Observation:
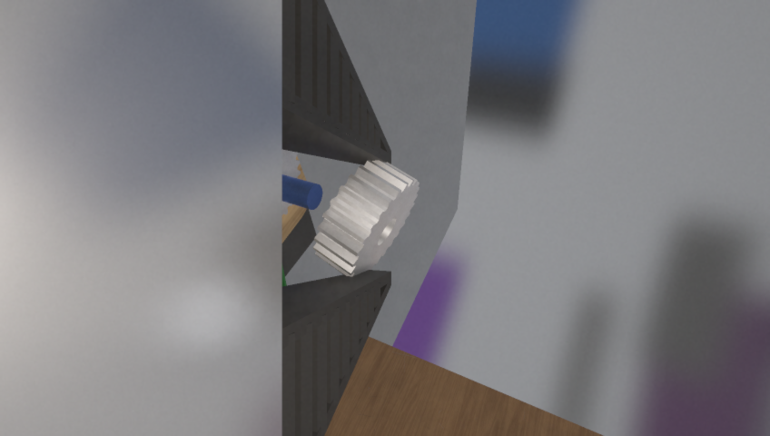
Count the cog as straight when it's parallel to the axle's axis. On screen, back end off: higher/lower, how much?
Lower, 16°
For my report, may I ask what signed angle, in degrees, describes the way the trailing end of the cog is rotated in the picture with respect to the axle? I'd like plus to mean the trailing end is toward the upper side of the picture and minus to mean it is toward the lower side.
-16°
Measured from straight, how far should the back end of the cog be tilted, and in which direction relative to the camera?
6°, toward the camera
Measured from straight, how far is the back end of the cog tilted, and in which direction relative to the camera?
6°, away from the camera
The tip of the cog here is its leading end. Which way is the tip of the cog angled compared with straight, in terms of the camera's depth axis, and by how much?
Toward the camera, 6°
